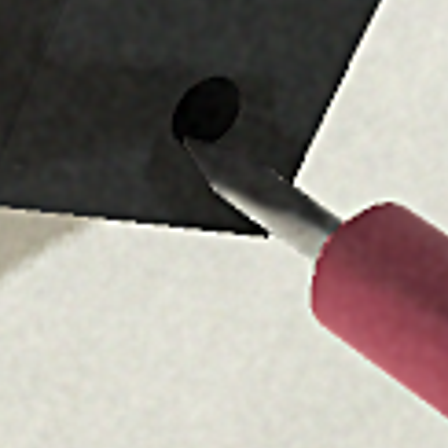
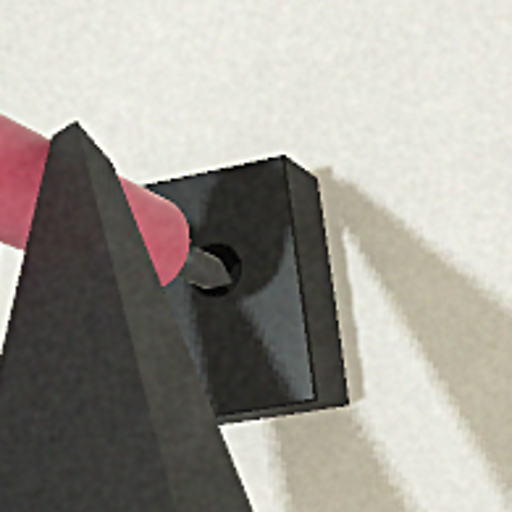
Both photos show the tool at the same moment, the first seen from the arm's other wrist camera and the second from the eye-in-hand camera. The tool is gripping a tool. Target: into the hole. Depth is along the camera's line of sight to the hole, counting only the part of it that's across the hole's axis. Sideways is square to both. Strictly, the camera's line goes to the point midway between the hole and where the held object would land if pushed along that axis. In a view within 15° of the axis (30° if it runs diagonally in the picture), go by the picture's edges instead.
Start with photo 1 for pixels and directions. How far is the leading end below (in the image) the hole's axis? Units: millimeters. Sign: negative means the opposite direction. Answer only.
+3.2

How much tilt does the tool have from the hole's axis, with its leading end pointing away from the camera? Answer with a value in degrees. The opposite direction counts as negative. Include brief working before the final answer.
If it were straight, the tool would be seen about 45° from end-on
It's seen about 47° from end-on
Its back end leans 47 - 45 = 2° farther from the camera, so its leading end points closer to the camera
Answer: -2

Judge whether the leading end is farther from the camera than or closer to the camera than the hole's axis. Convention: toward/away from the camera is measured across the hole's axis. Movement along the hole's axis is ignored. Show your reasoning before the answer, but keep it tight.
Photo 1: leading end at [186, 140], hole at [208, 114]
Photo 2: leading end at [229, 281], hole at [214, 269]
Let g be the gap along the axis, d the offset away from photo 1's camera, and s the offset downward in photo 1
s ≈ 3.2 mm
In photo 1 it looks 0.1 mm out along the axis: 0.7 g + 0.71 d - 0.01 s = 0.1
In photo 2 it looks 0.8 mm across the axis (down is positive): -1.0 d - 0.07 s = 0.8
Solving: g = 1.2 mm, d = -1.0 mm
Answer: Closer

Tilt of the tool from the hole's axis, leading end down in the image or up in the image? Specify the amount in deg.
Down, 6 deg
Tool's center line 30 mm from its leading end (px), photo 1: [397, 290]
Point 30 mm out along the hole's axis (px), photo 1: [390, 285]
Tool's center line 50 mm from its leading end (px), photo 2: [44, 199]
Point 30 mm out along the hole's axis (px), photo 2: [133, 238]
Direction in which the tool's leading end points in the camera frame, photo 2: [0.50, 0.34, 0.80]
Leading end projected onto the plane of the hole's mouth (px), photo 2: [232, 282]
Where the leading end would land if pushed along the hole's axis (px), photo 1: [179, 134]

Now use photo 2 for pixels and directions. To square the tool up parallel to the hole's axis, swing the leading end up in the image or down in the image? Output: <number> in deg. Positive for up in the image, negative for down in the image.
+1
